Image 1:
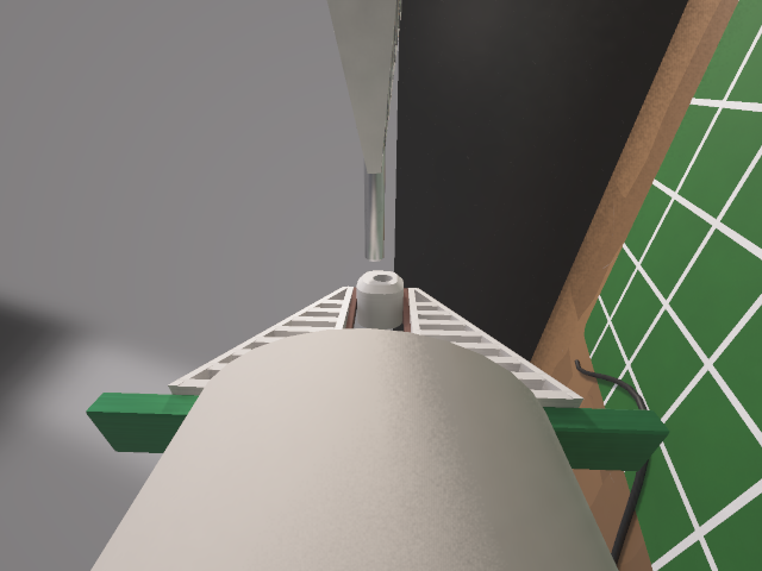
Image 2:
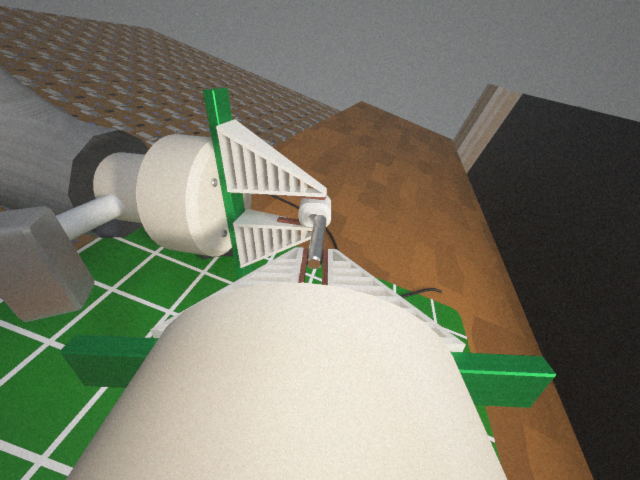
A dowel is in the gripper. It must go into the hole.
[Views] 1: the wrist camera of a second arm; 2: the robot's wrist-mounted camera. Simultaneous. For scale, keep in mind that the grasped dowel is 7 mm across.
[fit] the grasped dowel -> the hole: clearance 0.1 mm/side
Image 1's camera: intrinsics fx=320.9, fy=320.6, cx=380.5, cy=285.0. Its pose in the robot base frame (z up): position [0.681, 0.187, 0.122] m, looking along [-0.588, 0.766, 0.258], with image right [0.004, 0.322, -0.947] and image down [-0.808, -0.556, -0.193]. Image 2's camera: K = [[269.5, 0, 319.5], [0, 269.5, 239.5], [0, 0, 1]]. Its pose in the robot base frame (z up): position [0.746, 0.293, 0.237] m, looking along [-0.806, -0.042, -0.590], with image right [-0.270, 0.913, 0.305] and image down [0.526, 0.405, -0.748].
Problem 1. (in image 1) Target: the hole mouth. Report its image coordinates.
(382, 278)
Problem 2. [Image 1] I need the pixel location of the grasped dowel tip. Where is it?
(374, 259)
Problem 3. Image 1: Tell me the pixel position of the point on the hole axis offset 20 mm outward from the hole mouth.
(383, 222)
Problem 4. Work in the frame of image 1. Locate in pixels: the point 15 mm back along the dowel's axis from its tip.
(374, 218)
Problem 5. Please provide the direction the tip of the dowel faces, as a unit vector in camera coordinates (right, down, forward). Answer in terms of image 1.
[-0.01, 0.91, 0.41]
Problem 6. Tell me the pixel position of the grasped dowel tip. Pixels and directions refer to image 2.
(320, 219)
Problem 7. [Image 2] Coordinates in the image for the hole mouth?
(313, 219)
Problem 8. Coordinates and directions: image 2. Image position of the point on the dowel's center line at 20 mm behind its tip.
(317, 239)
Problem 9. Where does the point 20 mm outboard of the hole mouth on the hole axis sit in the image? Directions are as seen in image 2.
(311, 238)
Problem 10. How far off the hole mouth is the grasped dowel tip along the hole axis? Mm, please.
6 mm
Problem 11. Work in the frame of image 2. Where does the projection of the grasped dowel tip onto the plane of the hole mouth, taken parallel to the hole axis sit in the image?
(320, 214)
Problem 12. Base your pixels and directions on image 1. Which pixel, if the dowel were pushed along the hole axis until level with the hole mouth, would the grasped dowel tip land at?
(374, 274)
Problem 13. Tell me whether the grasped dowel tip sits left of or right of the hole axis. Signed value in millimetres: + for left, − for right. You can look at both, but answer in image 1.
3
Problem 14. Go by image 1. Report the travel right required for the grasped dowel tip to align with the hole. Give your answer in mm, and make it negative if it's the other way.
3
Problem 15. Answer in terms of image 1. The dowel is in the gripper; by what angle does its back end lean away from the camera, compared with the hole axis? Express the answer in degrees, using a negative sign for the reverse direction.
-2
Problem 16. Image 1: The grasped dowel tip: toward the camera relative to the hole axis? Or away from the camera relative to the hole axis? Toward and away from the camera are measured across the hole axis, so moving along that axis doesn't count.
Away
